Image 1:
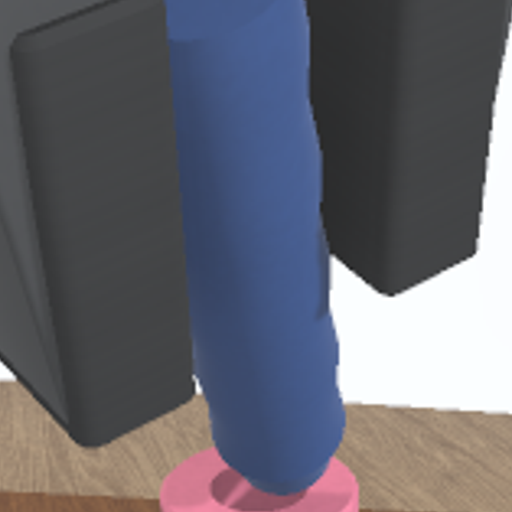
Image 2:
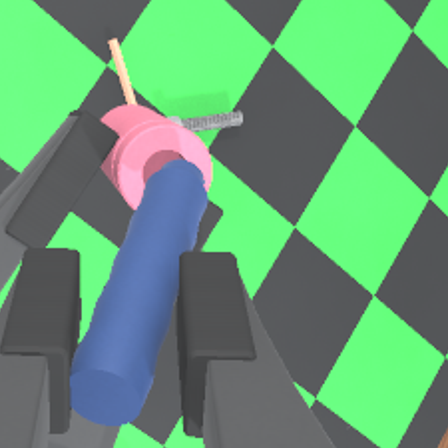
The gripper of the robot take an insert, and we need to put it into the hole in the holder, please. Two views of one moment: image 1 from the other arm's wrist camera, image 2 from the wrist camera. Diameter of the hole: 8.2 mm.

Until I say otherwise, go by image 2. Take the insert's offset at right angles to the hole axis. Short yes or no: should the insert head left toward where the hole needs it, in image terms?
Yes
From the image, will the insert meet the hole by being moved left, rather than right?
Yes
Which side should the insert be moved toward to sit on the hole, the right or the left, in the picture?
left
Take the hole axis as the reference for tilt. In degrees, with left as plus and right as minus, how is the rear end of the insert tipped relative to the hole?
+22°
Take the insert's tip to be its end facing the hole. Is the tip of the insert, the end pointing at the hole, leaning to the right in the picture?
Yes
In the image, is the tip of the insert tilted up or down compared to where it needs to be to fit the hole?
up
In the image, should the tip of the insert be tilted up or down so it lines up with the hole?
down
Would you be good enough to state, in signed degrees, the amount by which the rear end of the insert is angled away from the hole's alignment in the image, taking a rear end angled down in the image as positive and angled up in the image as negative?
+22°
